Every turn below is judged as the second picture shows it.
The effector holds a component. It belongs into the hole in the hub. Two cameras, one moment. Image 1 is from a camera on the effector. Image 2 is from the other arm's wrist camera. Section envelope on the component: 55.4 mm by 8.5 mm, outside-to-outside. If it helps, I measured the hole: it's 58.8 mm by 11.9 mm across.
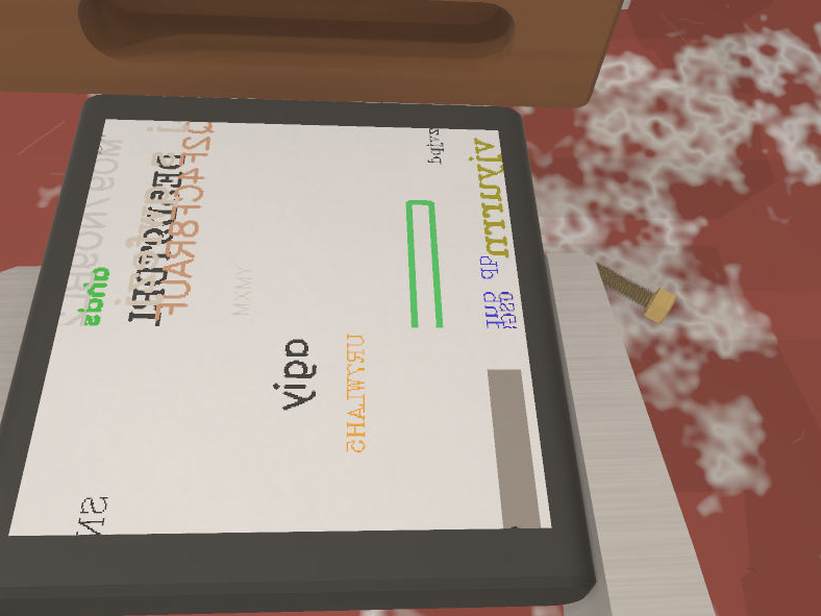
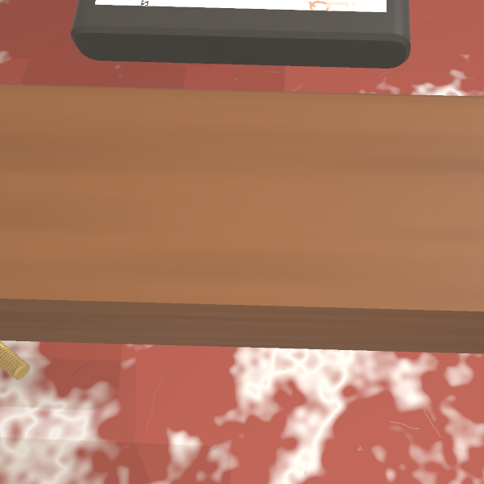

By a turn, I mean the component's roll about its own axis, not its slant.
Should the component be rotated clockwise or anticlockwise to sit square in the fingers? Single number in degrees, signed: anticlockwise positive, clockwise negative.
-3.5
